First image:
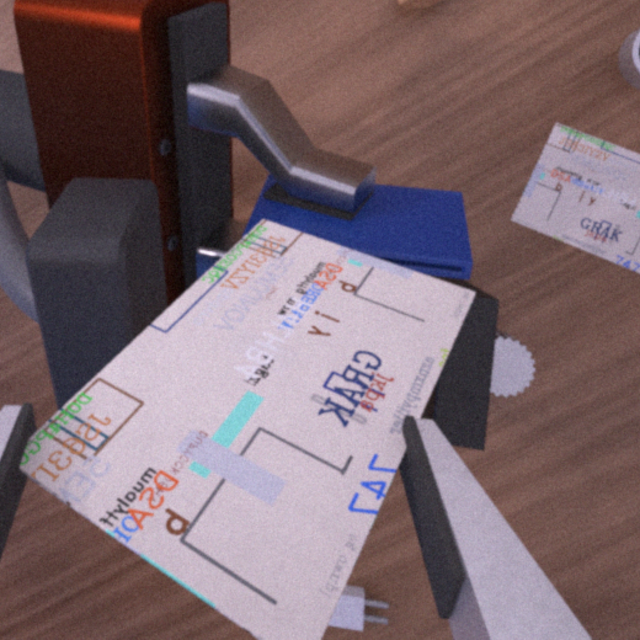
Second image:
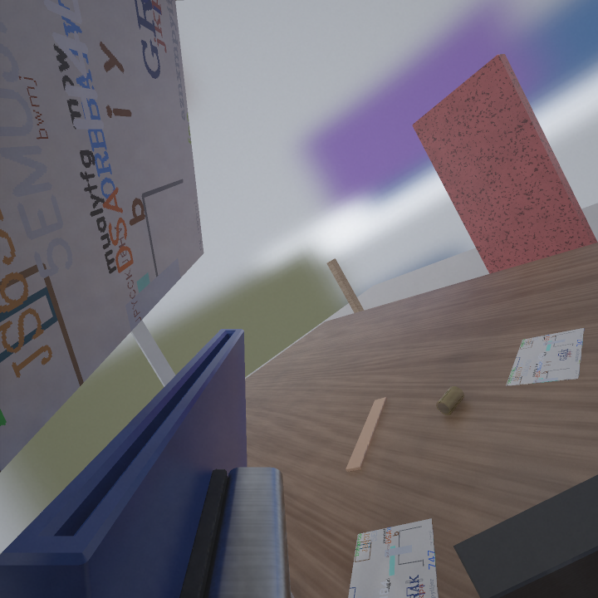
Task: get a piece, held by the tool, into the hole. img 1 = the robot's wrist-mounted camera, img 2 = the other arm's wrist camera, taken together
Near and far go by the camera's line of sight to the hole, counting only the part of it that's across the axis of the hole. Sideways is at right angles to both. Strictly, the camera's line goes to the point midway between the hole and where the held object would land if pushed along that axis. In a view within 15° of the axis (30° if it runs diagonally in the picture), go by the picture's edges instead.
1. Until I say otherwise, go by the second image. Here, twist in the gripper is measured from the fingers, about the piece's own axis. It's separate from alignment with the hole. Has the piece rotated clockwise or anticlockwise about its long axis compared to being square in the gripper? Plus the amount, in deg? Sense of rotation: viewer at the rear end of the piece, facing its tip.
Anticlockwise, 1°
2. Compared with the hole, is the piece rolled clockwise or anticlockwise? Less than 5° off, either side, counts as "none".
none
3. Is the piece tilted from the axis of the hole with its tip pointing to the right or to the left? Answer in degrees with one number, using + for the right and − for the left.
6
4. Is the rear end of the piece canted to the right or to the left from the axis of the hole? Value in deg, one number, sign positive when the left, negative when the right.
6
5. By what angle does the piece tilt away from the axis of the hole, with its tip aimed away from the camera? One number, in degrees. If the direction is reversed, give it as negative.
17
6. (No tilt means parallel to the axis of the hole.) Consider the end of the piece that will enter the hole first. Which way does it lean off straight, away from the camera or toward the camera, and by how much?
Away from the camera, 17°
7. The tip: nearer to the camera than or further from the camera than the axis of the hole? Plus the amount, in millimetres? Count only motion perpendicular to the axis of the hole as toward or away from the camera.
Further, 4.6 mm
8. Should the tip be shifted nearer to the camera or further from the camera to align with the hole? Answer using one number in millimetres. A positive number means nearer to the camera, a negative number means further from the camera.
4.6
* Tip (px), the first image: (360, 253)
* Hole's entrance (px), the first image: (351, 257)
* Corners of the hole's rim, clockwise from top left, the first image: (253, 243), (458, 268), (457, 272), (253, 247)
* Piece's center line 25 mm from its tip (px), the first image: (316, 311)
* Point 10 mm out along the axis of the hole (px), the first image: (348, 279)
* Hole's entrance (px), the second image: (192, 375)
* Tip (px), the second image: (145, 314)
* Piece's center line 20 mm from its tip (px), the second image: (114, 166)
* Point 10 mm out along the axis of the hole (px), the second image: (189, 305)
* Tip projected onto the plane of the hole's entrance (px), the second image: (148, 370)
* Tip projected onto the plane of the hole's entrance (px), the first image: (362, 235)
